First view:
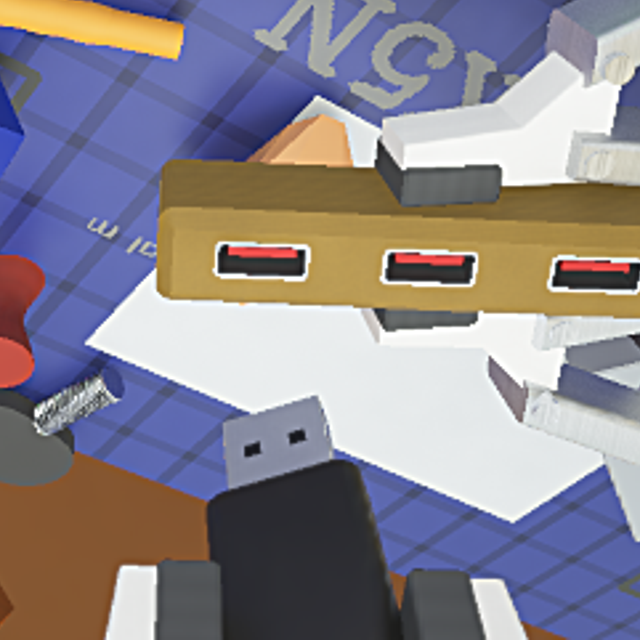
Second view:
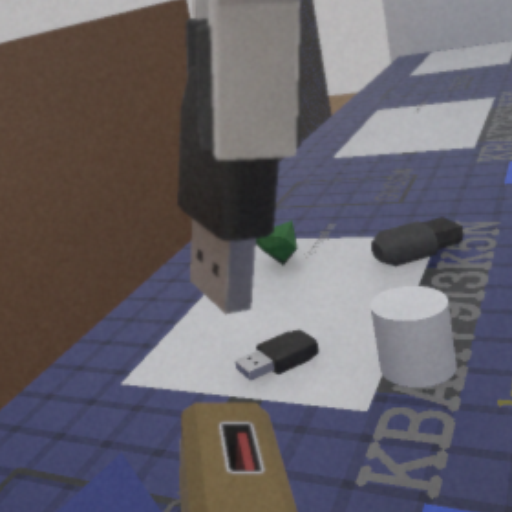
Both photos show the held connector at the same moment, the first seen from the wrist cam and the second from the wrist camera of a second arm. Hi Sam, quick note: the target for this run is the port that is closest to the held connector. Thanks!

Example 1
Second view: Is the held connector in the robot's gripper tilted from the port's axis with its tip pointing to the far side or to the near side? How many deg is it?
Far side, 2.4 deg

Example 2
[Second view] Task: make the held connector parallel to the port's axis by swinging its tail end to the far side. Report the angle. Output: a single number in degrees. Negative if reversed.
2.4

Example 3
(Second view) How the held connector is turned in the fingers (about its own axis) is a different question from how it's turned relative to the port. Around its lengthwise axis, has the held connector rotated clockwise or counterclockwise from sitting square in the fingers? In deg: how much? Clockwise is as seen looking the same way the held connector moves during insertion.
Counterclockwise, 21.5 deg

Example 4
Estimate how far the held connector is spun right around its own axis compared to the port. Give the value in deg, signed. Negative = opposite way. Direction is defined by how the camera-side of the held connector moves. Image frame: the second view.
21.5

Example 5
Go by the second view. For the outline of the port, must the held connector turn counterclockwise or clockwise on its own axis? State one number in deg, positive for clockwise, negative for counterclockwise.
21.5
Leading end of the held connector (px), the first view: (274, 421)
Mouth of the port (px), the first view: (261, 261)
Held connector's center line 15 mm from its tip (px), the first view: (291, 525)
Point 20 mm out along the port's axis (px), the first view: (272, 356)
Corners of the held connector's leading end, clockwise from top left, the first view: (220, 421), (317, 392), (328, 420), (232, 449)
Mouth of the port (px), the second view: (240, 446)
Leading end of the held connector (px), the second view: (219, 295)
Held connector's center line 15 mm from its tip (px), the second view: (224, 200)
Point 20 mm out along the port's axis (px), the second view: (247, 332)
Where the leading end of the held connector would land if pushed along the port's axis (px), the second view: (212, 446)
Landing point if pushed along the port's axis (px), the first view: (260, 288)
